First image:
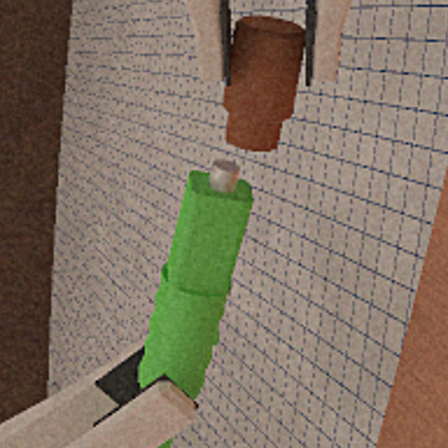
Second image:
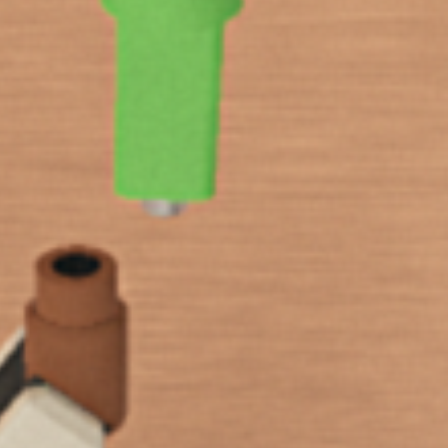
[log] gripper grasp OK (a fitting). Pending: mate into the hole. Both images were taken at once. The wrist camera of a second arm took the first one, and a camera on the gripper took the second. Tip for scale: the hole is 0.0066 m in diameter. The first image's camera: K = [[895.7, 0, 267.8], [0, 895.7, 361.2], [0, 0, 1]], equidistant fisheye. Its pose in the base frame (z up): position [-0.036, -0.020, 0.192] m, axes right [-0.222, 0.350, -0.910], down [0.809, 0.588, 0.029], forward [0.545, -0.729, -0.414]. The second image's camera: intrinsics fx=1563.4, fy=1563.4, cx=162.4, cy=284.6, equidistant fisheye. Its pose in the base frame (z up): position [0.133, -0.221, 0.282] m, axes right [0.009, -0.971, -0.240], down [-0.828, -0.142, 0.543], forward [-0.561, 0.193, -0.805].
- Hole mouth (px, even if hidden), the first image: [251, 141]
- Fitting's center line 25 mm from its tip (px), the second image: [170, 21]
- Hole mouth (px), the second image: [76, 265]
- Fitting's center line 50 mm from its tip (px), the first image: [177, 354]
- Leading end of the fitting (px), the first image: [226, 165]
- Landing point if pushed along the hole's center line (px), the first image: [234, 120]
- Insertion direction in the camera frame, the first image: [0.17, -0.81, -0.57]
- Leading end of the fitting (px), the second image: [164, 204]
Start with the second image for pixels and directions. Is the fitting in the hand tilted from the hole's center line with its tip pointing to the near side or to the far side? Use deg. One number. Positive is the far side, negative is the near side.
+6
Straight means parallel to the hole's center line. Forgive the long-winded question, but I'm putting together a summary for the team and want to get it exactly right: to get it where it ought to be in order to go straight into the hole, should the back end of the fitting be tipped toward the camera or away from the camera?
Away
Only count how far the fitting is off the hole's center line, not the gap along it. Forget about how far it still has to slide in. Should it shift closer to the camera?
No
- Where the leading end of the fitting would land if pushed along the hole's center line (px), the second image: [162, 276]
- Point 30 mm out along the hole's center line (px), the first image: [229, 272]
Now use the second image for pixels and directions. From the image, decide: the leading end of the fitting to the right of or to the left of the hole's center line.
Right
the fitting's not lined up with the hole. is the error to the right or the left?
to the right
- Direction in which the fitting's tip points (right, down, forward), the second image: [-0.03, 0.81, 0.59]
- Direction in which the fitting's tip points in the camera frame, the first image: [0.26, -0.79, -0.55]
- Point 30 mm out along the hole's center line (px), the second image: [75, 46]
